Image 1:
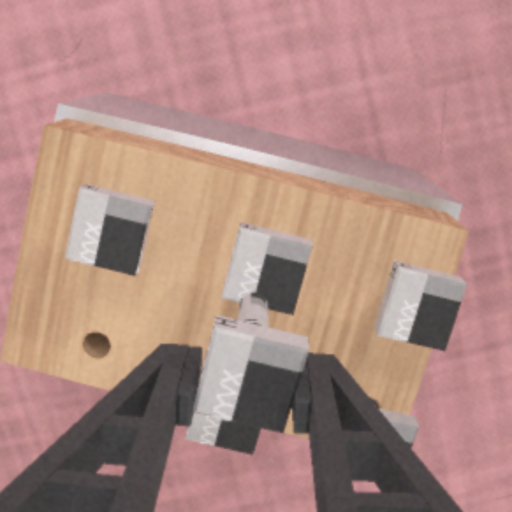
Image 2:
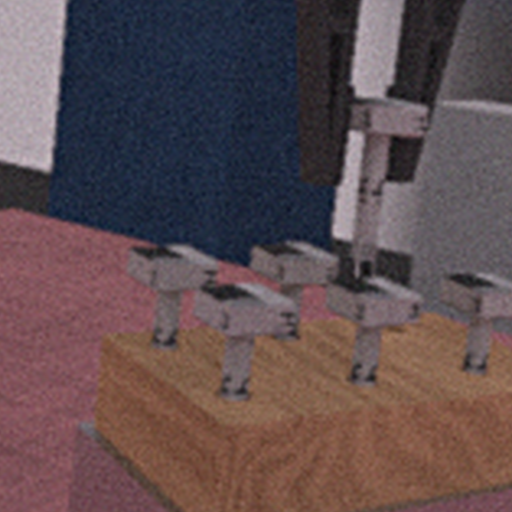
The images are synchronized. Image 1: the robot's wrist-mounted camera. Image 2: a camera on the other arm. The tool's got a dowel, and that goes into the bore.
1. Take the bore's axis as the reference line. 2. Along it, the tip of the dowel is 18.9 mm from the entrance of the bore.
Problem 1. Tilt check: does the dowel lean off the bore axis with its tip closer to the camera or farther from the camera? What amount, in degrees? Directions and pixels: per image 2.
Closer, 0.6 deg
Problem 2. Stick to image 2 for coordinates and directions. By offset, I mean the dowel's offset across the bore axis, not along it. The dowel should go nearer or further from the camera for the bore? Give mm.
Further, 33.6 mm.
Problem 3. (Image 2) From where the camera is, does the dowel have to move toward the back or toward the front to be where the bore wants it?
back
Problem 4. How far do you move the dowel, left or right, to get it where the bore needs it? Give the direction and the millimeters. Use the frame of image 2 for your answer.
7.7 mm right
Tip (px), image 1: [253, 305]
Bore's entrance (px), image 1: [96, 346]
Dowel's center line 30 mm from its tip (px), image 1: [250, 374]
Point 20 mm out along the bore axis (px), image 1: [74, 384]
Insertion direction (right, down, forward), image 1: [0.05, -0.21, 0.98]
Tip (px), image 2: [360, 274]
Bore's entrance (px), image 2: [392, 328]
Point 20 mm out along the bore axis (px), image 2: [404, 239]
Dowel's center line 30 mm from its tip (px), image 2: [379, 116]
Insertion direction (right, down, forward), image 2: [-0.12, 0.98, 0.14]
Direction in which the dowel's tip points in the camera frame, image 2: [-0.11, 0.99, 0.13]
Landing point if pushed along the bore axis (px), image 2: [348, 370]
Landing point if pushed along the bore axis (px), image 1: [255, 276]
